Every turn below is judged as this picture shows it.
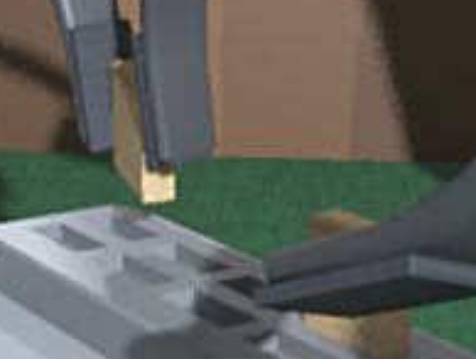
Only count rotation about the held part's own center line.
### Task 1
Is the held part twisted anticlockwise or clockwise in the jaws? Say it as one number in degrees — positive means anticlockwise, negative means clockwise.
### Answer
-14.4
